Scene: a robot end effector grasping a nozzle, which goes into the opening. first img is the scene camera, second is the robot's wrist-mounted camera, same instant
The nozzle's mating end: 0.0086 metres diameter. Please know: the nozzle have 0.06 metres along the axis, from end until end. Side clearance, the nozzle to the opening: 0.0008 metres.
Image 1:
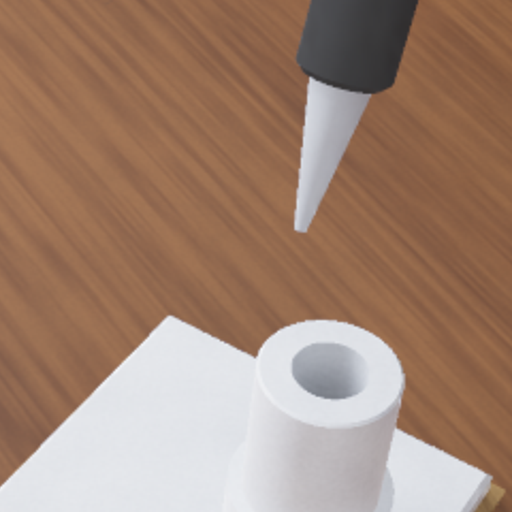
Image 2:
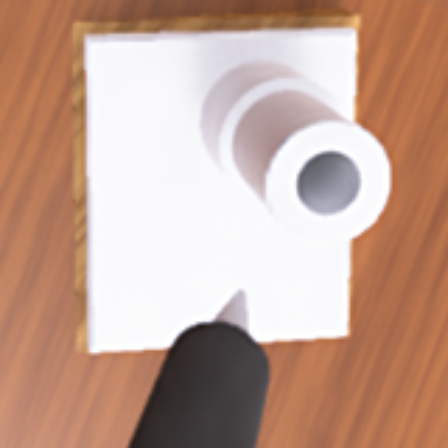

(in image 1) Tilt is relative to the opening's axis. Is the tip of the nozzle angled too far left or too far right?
Too far left
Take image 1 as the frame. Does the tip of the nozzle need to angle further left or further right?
Further right
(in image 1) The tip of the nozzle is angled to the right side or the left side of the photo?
It is angled to the left side.
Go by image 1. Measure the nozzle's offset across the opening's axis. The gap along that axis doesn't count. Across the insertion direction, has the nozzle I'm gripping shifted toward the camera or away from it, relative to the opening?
It has shifted away from the camera.
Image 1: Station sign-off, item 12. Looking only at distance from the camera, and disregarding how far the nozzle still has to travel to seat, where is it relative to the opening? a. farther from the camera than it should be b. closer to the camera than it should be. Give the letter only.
a
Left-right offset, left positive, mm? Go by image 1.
6.8 mm
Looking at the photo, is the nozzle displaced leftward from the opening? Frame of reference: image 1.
Yes
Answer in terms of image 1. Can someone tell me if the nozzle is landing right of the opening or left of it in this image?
It's landing left of it.
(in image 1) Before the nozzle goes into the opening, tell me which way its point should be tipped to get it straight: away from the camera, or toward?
Away
